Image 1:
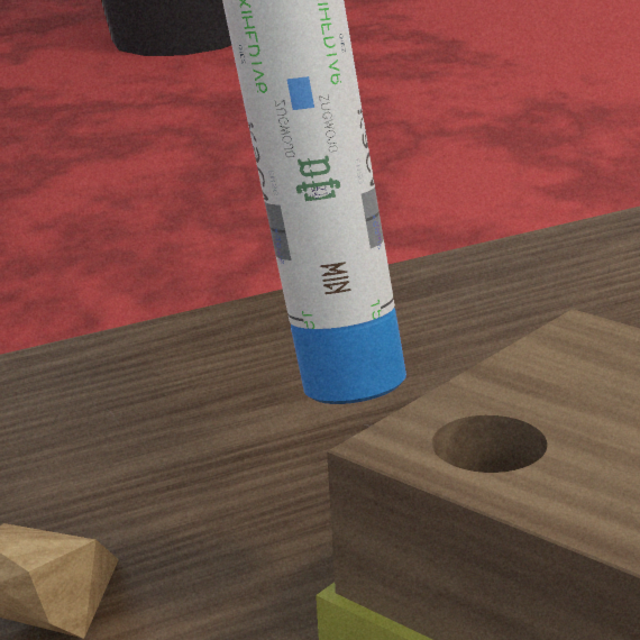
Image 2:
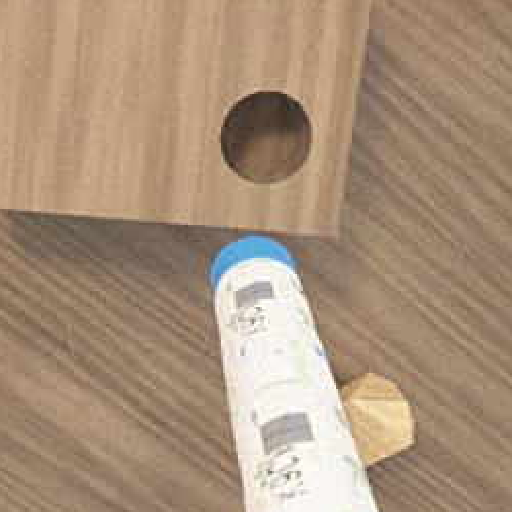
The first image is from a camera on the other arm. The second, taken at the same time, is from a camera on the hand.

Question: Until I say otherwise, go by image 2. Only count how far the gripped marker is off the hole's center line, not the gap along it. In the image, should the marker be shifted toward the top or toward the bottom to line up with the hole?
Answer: Toward the top
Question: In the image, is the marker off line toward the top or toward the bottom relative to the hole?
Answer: Toward the bottom
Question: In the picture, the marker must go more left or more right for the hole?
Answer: More right
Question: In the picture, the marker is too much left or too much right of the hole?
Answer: Too much left
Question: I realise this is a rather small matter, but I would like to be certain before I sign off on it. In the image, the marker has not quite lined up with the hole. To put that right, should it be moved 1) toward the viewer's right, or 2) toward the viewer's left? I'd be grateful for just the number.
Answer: 1
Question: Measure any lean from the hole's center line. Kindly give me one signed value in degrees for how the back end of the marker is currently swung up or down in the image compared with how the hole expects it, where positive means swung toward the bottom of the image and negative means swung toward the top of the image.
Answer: +11°
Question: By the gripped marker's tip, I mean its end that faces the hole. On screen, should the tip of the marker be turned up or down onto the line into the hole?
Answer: down
